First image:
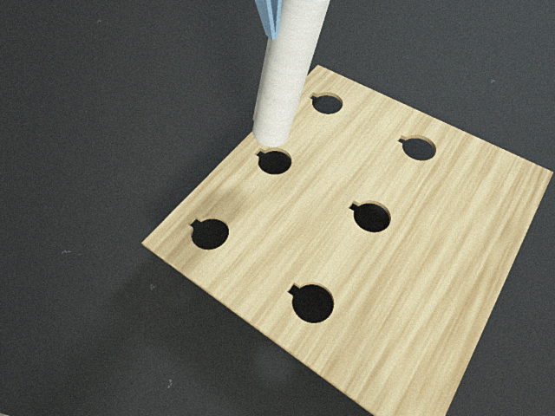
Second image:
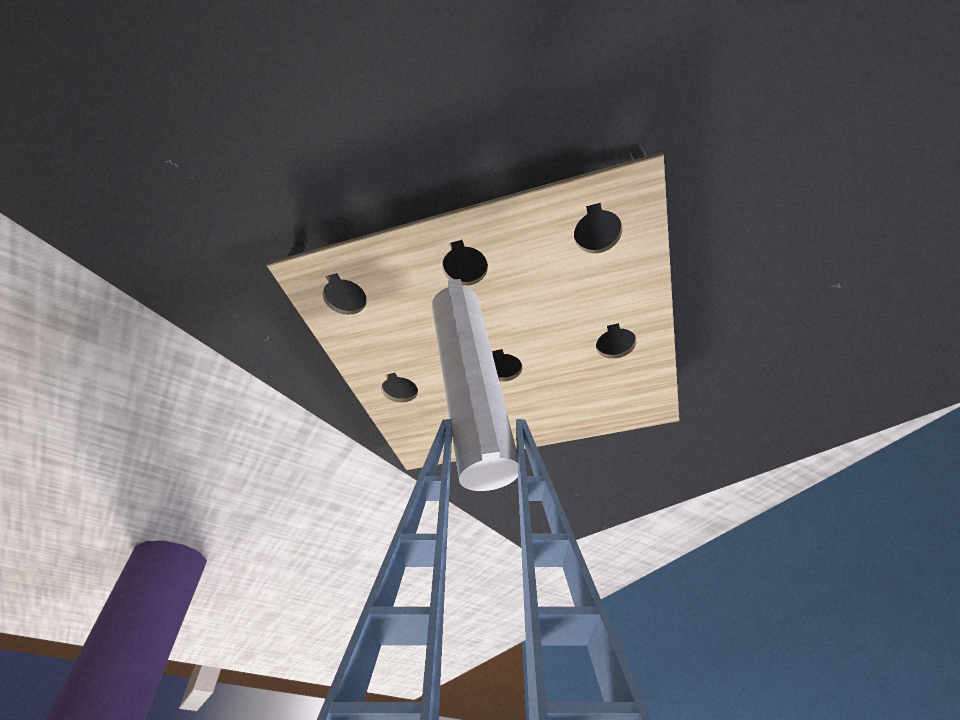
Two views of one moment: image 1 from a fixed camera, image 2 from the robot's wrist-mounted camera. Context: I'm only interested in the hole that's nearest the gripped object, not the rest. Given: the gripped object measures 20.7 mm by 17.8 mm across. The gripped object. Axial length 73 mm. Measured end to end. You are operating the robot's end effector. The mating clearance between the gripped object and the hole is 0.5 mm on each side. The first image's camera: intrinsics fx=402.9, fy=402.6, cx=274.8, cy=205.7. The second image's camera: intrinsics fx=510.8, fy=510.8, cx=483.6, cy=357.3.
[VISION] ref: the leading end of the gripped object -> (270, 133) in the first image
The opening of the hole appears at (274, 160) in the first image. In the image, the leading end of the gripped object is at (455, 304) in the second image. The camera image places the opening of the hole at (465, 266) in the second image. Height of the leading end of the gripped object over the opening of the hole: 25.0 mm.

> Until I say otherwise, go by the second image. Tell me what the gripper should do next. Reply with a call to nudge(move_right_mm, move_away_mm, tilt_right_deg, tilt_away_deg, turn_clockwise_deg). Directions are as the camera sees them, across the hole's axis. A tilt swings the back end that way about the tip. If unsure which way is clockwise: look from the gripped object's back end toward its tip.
nudge(3.0, -0.8, -10, -4, -17)
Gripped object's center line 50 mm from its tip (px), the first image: (292, 45)
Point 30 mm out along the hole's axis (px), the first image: (274, 122)
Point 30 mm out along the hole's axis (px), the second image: (462, 311)
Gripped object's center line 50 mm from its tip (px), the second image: (476, 410)
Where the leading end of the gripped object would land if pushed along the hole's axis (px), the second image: (457, 267)
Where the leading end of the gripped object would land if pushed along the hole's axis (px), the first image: (271, 164)
